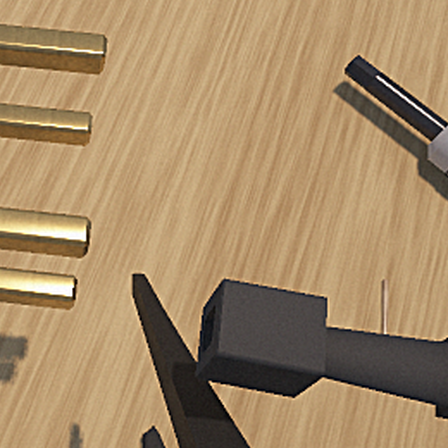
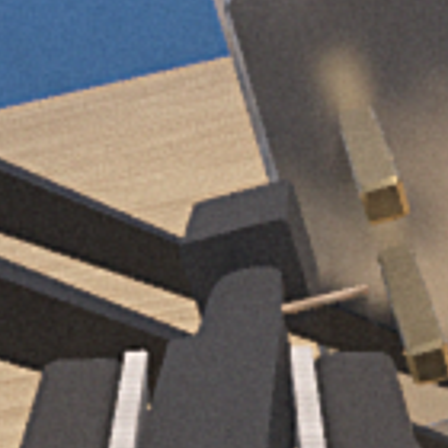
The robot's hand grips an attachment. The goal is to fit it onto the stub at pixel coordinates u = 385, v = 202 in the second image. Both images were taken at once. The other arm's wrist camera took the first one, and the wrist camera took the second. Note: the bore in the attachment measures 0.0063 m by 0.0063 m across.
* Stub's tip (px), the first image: x=89, y=238
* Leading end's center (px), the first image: x=208, y=329
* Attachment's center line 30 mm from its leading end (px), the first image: x=412, y=368
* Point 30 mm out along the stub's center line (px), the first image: x=270, y=258
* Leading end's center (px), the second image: x=255, y=237
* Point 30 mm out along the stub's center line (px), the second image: x=412, y=279
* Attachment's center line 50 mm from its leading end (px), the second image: x=221, y=427
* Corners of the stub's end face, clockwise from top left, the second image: x=365, y=192, x=396, y=183, x=404, y=213, x=374, y=221
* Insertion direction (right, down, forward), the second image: [-0.04, -0.20, 0.98]
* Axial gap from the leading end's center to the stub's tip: 18.6 mm
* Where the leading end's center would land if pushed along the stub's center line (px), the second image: x=253, y=193
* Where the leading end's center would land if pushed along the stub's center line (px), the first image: x=85, y=315

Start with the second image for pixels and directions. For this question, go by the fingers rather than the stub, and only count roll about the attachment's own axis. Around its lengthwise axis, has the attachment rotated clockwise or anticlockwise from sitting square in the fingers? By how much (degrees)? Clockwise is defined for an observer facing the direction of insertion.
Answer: Anticlockwise, 15°

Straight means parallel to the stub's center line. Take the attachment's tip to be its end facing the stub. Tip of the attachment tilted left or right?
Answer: Right

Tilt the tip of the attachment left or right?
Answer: Left

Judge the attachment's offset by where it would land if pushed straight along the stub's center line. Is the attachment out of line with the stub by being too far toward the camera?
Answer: Yes

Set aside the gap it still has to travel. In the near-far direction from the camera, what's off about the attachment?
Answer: It's too near the camera.

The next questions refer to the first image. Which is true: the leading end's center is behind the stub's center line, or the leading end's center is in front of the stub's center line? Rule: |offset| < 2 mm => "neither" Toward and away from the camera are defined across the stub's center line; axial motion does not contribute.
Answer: In front

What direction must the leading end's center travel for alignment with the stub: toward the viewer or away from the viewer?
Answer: Away
